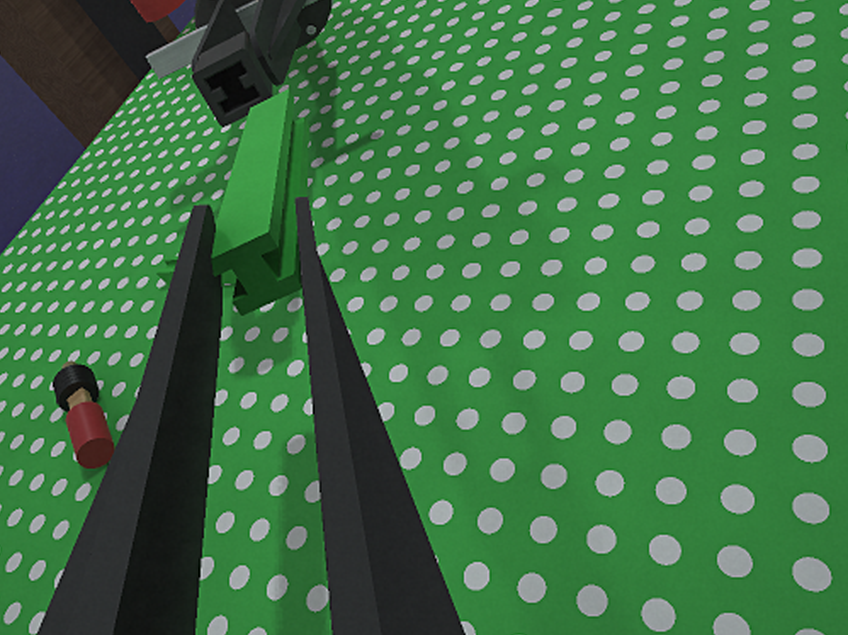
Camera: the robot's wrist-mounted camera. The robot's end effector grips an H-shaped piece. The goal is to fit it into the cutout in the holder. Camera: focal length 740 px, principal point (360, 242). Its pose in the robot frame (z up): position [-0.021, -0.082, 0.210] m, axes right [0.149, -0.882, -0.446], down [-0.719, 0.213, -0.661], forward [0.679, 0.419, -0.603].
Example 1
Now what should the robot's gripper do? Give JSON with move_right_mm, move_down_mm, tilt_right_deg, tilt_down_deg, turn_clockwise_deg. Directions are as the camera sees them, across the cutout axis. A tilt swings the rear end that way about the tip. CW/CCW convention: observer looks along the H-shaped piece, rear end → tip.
{"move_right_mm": -14.4, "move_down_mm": 2.9, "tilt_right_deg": 4, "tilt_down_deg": 0, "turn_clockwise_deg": 0}

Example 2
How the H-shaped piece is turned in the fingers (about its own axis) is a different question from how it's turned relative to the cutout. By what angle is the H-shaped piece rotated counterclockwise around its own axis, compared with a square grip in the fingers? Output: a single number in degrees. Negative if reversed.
24

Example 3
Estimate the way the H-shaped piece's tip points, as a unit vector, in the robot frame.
[0.92, 0.32, -0.22]

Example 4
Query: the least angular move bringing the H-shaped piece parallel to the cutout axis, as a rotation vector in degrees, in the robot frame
[1, -1, 3]

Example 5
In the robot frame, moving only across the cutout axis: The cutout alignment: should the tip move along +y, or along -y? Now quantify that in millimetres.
13.2 mm +y

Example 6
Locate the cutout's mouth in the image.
(233, 88)

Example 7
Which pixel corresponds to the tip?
(280, 117)

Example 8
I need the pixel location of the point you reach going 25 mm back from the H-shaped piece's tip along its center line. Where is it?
(275, 148)

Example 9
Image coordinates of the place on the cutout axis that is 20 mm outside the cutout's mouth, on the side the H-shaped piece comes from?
(230, 105)

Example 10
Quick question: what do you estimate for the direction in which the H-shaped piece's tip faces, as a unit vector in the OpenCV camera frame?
[-0.05, -0.45, 0.89]

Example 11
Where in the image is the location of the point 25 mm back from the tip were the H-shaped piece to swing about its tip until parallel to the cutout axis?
(281, 147)

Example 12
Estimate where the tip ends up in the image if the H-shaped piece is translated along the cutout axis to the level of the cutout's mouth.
(277, 78)

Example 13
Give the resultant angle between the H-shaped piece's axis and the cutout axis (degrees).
4
